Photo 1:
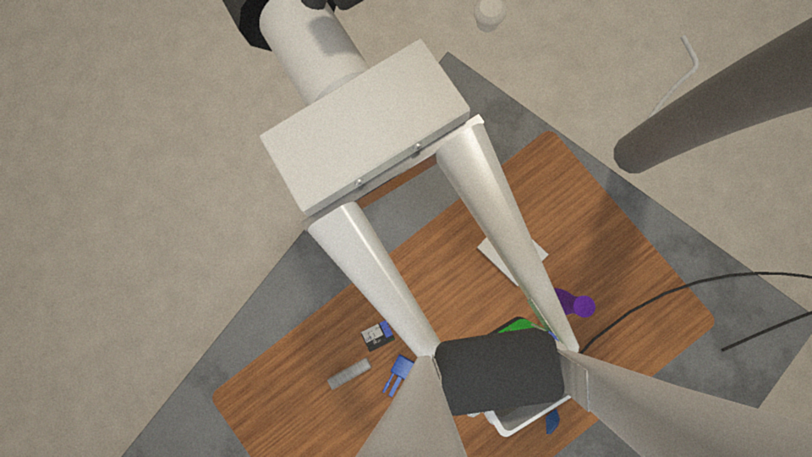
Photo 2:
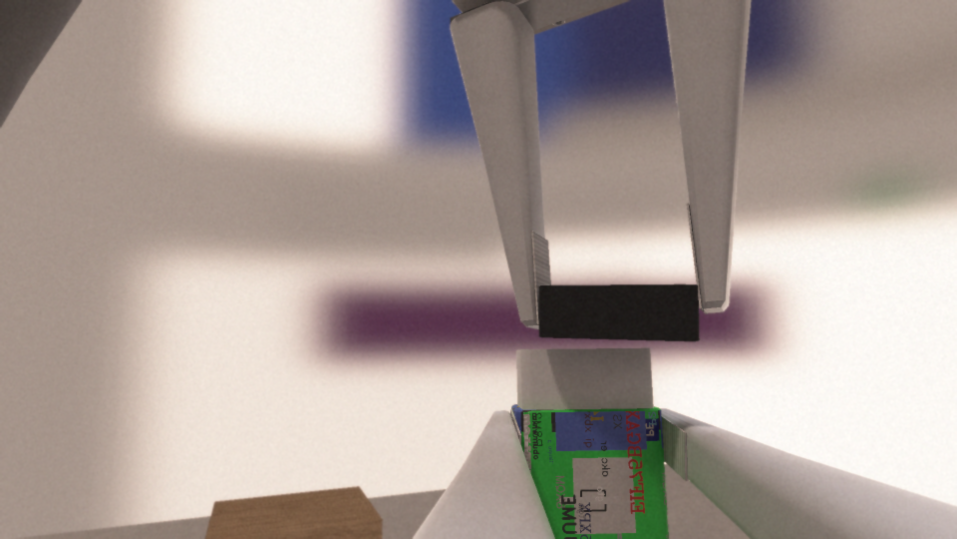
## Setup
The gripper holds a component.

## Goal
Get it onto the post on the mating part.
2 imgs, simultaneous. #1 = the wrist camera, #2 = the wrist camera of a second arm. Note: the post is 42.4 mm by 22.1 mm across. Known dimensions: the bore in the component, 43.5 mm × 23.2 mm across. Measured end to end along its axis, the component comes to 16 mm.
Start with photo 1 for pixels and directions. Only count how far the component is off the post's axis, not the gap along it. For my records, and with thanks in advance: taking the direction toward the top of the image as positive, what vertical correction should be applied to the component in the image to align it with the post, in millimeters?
-10 mm

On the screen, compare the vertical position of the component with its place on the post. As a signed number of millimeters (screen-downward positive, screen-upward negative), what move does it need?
+10 mm

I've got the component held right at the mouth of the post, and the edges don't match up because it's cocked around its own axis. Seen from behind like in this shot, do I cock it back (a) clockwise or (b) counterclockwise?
b

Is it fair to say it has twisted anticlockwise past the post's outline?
No

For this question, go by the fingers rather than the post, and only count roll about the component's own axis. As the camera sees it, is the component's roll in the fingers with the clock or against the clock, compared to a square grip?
against the clock

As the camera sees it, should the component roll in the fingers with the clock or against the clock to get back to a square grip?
with the clock

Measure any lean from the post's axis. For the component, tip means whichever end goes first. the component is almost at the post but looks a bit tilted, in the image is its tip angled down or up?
its tip is angled down.
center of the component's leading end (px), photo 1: [494, 366]
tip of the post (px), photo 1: [532, 389]
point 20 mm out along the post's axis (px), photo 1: [545, 403]
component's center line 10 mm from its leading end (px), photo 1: [496, 370]
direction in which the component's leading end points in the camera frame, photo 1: [0.09, 0.13, 0.99]
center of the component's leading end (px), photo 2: [618, 338]
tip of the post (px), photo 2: [580, 349]
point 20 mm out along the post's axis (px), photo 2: [578, 290]
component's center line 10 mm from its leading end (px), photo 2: [618, 306]
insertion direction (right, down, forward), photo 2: [0.01, 0.99, -0.16]
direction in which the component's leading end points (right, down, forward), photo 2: [-0.01, 1.00, -0.09]
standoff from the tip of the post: 3 mm
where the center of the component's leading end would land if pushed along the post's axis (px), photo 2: [619, 348]
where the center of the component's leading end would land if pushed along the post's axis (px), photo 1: [493, 364]

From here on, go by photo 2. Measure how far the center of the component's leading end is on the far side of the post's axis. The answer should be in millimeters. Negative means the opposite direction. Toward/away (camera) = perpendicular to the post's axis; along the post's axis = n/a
-14
